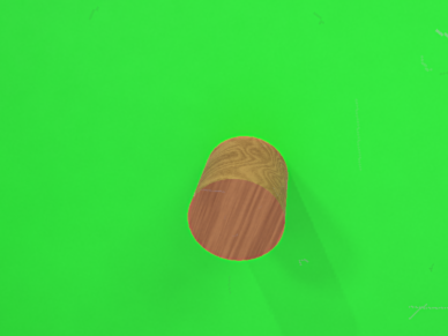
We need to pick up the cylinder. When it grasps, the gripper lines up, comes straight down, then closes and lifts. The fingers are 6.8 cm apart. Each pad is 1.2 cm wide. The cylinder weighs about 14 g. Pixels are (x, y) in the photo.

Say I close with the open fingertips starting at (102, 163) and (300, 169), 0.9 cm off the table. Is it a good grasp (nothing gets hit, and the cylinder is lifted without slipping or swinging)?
Yes
